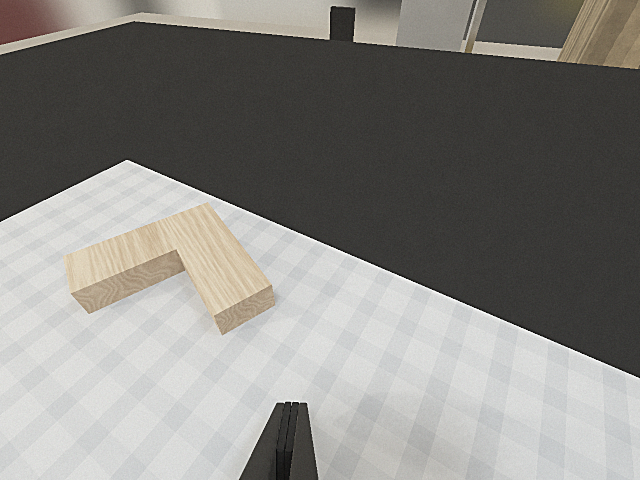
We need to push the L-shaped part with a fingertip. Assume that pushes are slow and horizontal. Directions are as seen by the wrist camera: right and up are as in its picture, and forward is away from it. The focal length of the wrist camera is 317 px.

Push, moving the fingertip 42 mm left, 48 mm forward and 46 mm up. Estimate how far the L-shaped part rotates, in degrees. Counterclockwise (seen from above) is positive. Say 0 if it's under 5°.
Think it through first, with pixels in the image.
The push goes from [291, 415] to [218, 275].
In the image, it goes mostly up.
The center of mass is at [181, 261]. Projected to the push's height, it's at [178, 256].
The push's line passes right of the center of mass.
Pushing up, right of the center of mass, turns it counterclockwise.
Answer: 7
